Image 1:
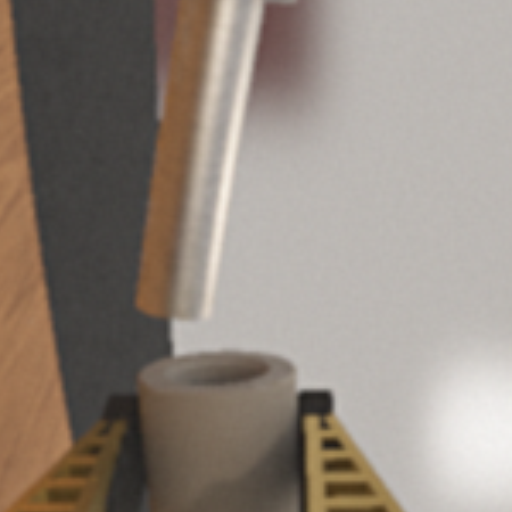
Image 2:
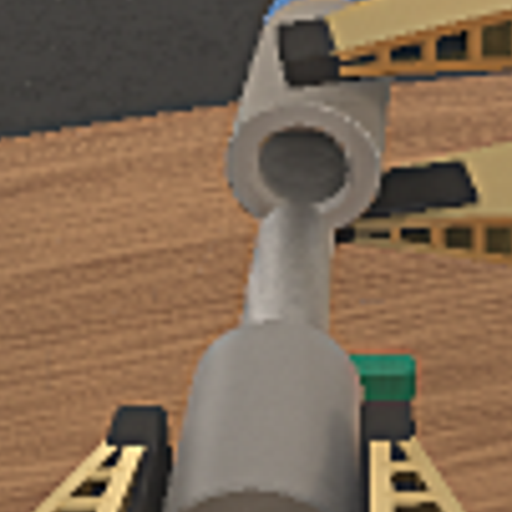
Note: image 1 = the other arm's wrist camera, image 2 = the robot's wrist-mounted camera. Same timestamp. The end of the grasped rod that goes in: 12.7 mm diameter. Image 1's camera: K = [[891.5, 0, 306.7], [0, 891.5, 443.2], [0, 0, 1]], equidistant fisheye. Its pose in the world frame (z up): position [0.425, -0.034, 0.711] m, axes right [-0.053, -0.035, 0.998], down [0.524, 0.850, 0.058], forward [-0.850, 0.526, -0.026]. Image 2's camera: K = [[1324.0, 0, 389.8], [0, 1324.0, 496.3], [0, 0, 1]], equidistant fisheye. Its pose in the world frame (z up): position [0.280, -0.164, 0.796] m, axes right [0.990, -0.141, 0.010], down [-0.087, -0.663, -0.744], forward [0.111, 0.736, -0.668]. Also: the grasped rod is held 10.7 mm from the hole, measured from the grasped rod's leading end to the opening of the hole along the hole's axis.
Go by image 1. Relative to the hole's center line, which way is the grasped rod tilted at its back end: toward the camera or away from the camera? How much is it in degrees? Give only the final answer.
toward, 6°
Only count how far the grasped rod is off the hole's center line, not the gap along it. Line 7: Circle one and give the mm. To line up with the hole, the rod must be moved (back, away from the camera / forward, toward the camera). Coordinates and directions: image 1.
Forward, toward the camera, 1 mm
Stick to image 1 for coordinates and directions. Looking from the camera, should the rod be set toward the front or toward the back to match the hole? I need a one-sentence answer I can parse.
It should be set toward the front.
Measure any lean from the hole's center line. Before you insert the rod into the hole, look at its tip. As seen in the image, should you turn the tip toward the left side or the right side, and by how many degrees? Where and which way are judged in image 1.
The right side, 11 degrees
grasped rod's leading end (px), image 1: (174, 307)
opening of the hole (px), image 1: (216, 370)
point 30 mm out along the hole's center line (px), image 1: (208, 189)
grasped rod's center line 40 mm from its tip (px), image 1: (211, 64)
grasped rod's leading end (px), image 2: (295, 239)
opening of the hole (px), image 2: (302, 171)
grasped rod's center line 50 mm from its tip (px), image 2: (277, 388)
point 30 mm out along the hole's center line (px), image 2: (281, 275)
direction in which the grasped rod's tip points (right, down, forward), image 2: [-0.01, -0.56, 0.83]
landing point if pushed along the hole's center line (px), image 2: (302, 203)
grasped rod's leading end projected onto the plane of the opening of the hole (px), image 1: (178, 370)
